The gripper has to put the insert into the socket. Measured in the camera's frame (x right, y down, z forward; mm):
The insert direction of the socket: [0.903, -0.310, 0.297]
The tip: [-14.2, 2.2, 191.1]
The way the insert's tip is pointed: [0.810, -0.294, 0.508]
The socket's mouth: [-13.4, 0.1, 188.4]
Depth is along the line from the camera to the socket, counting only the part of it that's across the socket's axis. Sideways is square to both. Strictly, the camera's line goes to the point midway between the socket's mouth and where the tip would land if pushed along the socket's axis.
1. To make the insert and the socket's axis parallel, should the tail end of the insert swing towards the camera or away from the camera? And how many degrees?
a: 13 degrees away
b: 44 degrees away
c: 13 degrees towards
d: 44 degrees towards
a
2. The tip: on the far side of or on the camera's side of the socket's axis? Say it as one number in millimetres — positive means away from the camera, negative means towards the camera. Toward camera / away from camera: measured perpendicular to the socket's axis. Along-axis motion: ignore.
3
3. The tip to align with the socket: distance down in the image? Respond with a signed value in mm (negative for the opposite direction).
-2
